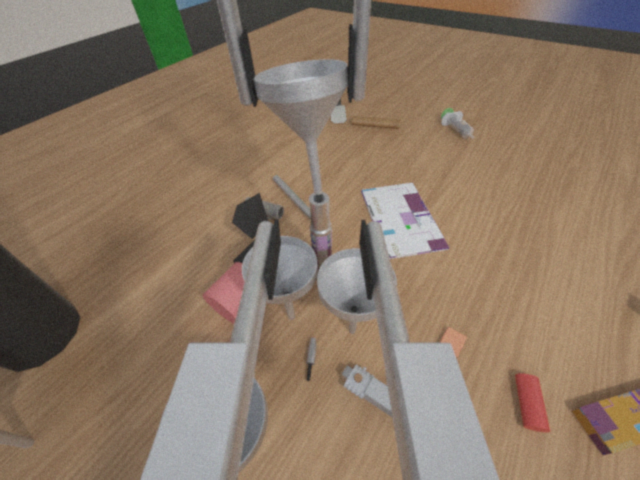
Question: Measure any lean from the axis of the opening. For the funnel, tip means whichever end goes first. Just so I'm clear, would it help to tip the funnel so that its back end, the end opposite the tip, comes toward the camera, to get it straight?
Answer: Yes

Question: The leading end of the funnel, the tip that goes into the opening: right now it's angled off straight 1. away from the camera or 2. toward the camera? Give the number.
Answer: 2

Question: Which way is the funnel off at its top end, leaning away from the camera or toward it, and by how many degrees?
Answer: Away from the camera, 10°

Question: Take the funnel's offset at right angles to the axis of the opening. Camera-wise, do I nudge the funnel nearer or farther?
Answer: farther

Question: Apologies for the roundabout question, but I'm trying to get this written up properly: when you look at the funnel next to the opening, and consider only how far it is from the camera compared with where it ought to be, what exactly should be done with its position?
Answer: Move it farther from the camera

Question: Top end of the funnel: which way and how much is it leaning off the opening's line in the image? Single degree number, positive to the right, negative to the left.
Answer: -5°

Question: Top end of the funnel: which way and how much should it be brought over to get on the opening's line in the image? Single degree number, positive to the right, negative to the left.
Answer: 5°

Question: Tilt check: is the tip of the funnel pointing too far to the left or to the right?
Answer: right
